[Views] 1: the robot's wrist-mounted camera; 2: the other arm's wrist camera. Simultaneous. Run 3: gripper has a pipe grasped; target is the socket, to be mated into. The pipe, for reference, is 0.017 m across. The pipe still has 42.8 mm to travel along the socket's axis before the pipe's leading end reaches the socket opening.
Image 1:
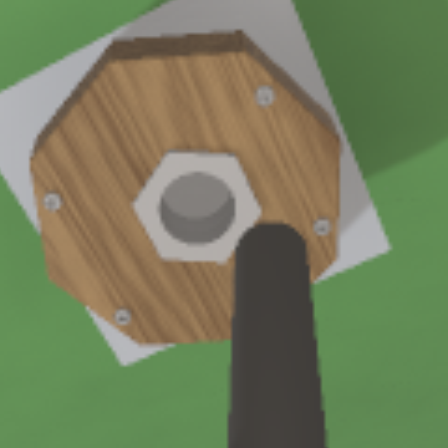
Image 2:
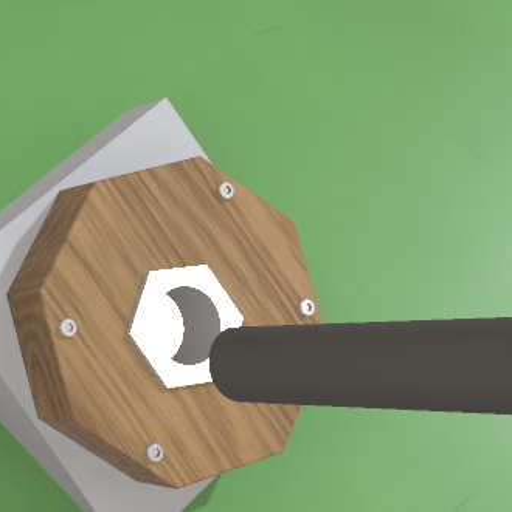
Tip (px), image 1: [271, 255]
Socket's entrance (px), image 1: [197, 209]
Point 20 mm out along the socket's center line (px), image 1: [199, 241]
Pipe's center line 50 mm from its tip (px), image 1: [274, 368]
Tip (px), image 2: [238, 364]
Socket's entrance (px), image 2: [187, 325]
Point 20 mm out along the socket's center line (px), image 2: [231, 324]
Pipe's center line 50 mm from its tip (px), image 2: [408, 365]
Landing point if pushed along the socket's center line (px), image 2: [141, 362]
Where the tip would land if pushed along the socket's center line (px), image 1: [257, 185]

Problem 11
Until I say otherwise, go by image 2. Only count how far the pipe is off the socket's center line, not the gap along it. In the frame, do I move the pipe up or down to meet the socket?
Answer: up

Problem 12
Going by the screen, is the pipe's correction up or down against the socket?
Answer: The correction is up on the screen.

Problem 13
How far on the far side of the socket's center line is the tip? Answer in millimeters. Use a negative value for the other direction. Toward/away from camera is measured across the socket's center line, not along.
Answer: -15

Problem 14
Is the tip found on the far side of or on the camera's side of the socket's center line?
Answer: Camera's side

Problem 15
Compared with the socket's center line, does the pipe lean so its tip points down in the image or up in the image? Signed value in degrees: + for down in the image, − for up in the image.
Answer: 0

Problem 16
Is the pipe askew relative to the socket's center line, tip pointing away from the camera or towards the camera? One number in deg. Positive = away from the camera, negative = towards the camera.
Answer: -4

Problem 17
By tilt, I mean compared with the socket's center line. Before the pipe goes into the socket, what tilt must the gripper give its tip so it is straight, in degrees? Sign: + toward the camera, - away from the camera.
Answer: -4°
